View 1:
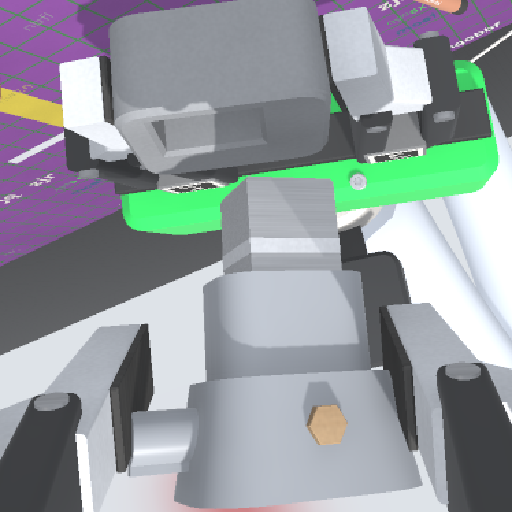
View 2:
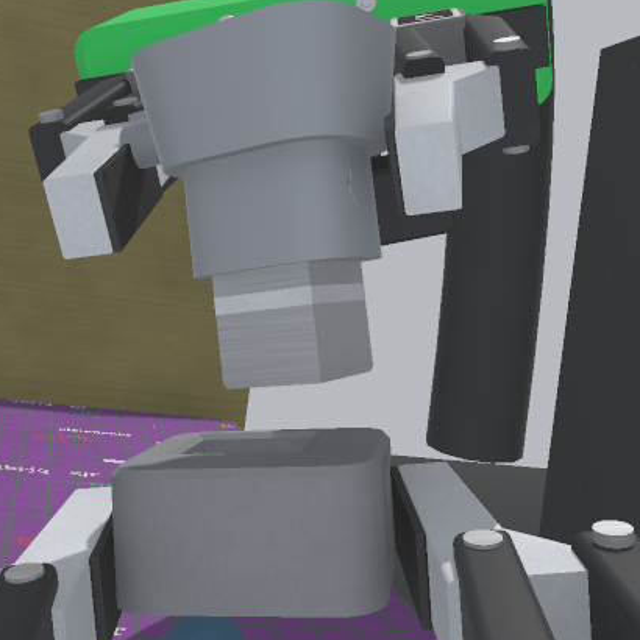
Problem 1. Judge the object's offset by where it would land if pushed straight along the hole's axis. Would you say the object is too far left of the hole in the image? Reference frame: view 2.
No
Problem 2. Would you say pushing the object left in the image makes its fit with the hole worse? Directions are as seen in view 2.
No
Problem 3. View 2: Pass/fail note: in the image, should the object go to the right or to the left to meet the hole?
To the left
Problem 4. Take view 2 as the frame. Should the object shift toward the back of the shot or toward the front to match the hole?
Toward the back
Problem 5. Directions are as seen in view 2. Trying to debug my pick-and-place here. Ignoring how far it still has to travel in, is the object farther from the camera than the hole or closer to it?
Closer
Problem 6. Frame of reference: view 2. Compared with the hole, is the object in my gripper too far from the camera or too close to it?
It's too close to the camera.
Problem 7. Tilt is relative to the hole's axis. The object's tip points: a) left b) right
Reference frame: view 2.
b
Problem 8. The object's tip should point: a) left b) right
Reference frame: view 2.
a
